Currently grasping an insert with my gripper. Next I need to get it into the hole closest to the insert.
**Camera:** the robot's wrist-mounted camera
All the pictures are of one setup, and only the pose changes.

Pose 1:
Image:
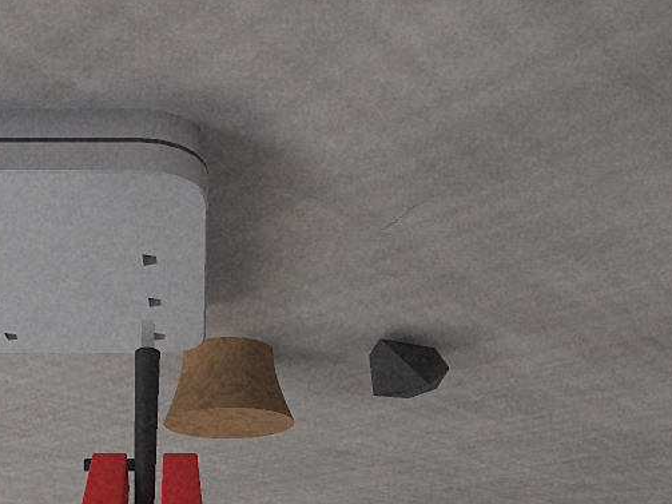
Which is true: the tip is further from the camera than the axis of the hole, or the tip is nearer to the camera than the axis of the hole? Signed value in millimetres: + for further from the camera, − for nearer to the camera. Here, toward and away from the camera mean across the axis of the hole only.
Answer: 0.0

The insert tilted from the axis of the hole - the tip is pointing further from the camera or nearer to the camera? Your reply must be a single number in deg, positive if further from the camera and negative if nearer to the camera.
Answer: 0

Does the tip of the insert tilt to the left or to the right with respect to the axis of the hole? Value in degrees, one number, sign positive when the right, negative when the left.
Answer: 0
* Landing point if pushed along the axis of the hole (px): x=149, y=260
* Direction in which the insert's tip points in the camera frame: [0.00, -0.93, 0.38]

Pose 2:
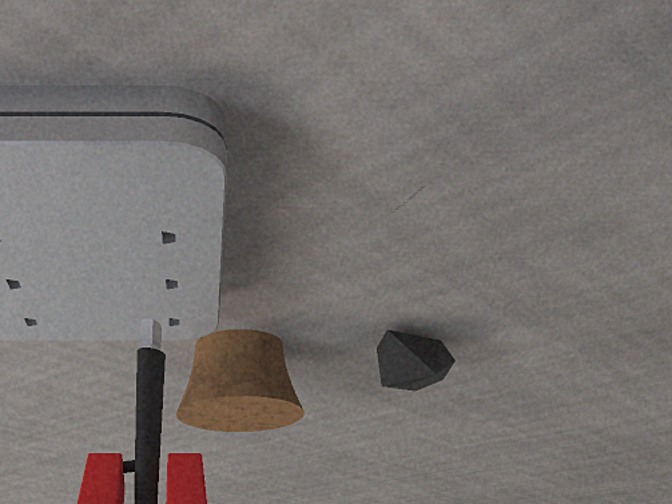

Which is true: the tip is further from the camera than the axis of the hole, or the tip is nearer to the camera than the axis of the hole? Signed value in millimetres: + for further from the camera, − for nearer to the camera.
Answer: -2.8

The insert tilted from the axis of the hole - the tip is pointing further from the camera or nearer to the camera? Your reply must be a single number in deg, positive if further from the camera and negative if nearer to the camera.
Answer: 0

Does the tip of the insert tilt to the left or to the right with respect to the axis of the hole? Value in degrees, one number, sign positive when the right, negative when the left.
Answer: 1
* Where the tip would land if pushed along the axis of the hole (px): x=154, y=230
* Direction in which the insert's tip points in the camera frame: [0.01, -0.91, 0.41]

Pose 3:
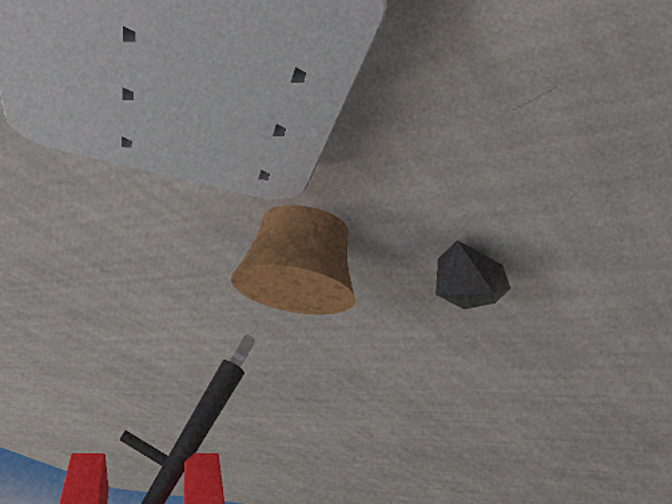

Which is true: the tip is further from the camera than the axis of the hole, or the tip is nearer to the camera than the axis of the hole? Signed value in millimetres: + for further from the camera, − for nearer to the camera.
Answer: 2.3

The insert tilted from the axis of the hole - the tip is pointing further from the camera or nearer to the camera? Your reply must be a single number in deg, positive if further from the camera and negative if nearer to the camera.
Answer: -3

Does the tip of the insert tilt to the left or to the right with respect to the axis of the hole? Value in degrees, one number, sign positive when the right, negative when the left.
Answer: 18
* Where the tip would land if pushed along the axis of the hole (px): x=303, y=84
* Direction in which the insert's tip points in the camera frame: [0.51, -0.82, 0.26]

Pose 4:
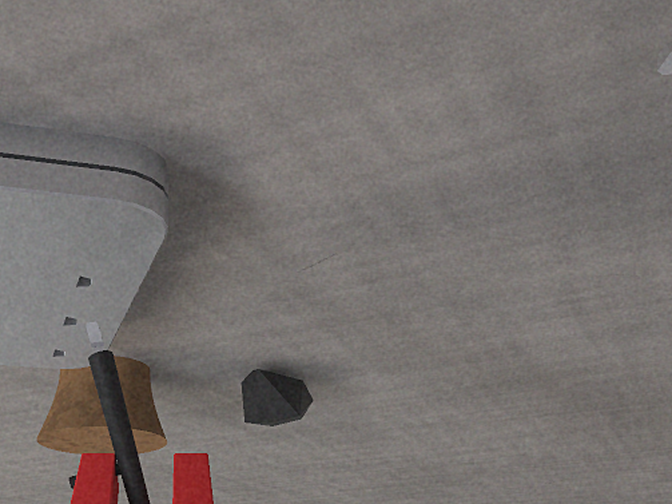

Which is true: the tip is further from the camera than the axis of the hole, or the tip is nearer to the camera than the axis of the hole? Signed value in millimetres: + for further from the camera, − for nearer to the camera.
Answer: -2.3

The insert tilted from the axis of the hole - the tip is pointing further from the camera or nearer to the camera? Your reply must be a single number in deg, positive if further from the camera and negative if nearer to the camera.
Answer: 0

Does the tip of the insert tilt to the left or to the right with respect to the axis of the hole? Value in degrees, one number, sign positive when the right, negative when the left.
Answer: -17
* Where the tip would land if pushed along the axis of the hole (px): x=94, y=277
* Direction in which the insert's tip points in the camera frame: [-0.28, -0.90, 0.33]
